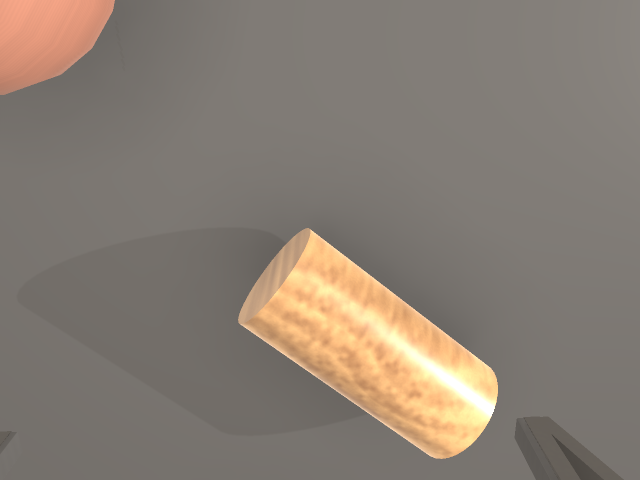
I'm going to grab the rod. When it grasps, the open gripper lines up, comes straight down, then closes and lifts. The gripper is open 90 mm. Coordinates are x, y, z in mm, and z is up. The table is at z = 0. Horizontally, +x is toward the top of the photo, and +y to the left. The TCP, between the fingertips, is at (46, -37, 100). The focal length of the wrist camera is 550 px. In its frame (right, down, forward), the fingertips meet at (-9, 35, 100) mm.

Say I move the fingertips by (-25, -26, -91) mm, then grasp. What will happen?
It's held firmly, and lifts cleanly.

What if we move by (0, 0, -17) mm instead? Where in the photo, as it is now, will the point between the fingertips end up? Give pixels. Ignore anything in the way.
(274, 380)

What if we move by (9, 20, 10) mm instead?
(138, 428)

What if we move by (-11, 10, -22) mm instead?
(232, 410)

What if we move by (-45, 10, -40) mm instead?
(248, 471)
